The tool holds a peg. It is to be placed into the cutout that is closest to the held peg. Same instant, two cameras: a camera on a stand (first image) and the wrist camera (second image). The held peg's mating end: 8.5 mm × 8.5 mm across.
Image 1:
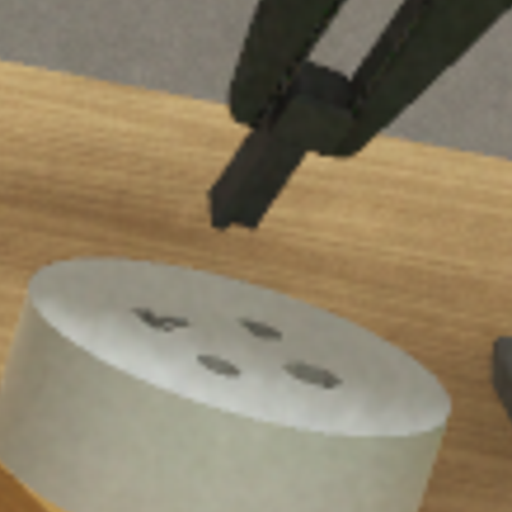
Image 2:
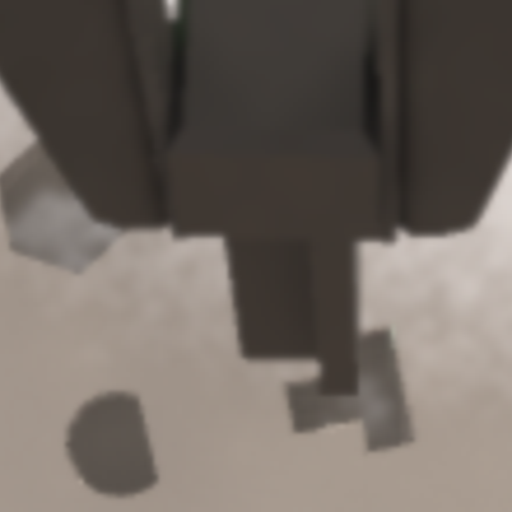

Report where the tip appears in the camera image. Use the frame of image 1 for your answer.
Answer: [231, 217]

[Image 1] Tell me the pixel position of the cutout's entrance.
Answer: [164, 320]

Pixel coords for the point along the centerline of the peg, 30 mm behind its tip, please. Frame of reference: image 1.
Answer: [315, 94]

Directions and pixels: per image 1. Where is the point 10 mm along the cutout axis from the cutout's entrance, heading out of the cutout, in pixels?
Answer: [181, 266]

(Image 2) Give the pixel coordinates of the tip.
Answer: [300, 341]

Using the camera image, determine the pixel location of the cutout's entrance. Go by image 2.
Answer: [346, 396]

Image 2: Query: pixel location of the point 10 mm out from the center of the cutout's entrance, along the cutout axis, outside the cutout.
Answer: [358, 388]

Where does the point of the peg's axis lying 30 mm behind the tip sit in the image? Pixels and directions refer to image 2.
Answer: [278, 81]

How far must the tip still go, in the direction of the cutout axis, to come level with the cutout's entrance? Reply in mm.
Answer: 21.1 mm

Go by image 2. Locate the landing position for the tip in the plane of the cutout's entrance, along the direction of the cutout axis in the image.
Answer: [283, 365]

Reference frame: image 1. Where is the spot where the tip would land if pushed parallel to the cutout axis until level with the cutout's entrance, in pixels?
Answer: [197, 330]

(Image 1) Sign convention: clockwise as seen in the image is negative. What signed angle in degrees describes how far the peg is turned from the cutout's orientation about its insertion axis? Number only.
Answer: -14

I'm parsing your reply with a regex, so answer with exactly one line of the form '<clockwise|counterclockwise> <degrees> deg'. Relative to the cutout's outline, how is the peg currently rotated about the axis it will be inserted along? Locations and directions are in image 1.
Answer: clockwise 14 deg

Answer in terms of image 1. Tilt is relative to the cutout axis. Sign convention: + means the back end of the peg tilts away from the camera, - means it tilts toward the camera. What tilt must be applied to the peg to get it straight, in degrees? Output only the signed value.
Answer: +20

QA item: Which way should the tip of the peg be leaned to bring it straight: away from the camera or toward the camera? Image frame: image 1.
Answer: The tip should be leaned 20° toward the camera.

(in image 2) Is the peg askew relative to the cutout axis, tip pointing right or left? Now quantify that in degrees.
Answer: right, 6 deg

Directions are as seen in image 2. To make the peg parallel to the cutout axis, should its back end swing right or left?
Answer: right
